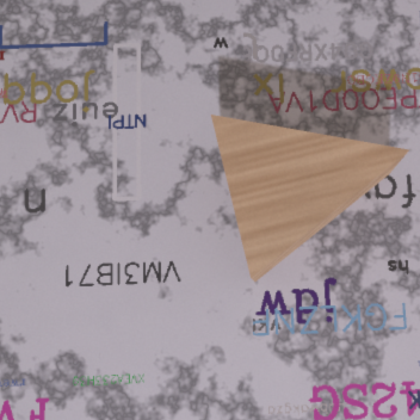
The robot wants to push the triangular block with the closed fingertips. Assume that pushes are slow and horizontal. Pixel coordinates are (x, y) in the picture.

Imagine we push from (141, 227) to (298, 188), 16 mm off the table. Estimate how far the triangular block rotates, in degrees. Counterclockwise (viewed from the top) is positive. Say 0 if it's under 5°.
0
